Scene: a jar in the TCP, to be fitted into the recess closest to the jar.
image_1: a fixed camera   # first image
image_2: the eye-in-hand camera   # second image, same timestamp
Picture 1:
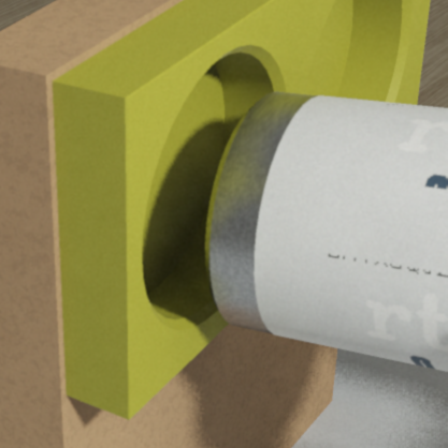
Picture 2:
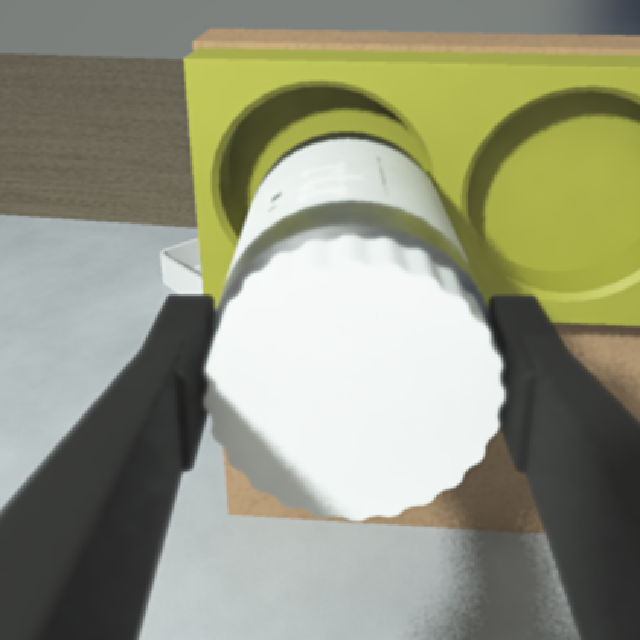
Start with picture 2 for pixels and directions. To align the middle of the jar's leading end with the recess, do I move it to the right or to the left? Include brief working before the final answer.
Leading end at [346, 221], recess at [322, 192]
Gap along the axis ≈ 4.8 mm
Pushed straight in, it lands at [347, 215]
Its miss has a component of 29.0 px to the right
Scale that way ≈ 3.31 px/mm
Offset = 29.0 / 3.31 = 8.8 mm
=> Left

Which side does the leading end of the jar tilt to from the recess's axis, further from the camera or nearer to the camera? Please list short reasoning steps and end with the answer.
If it were straight, the jar would be seen about 24° from end-on
It's seen about 19° from end-on
Its rear end leans 24 - 19 = 5° nearer to the camera, so its leading end points further from the camera
=> Further

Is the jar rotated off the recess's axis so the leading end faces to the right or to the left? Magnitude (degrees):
4° left

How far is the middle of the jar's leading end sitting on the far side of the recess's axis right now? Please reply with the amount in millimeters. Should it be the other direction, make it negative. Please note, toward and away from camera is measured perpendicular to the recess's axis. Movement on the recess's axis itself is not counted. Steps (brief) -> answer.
Picture 2: leading end at [346, 221], recess at [322, 192]
Picture 1: leading end at [253, 209], recess at [220, 191]
Let g be the gap along the axis, d the offset away from picture 2's camera, and s the offset to the right in picture 2
s ≈ 8.8 mm
In picture 2 it looks 6.6 mm out along the axis: 0.38 g + 0.93 d - 0.05 s = 6.6
In picture 1 it looks 8.6 mm out along the axis: 0.91 g + 0.15 d + 0.39 s = 8.6
Solving: g = 4.8 mm, d = 5.6 mm
=> 5.6
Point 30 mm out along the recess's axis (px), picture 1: [342, 224]
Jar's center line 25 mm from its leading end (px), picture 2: [347, 253]
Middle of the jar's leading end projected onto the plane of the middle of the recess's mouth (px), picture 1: [234, 204]

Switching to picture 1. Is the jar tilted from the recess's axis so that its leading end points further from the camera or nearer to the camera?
Nearer

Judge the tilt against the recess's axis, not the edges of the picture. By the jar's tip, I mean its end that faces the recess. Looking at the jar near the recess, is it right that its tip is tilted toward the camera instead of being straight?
Yes
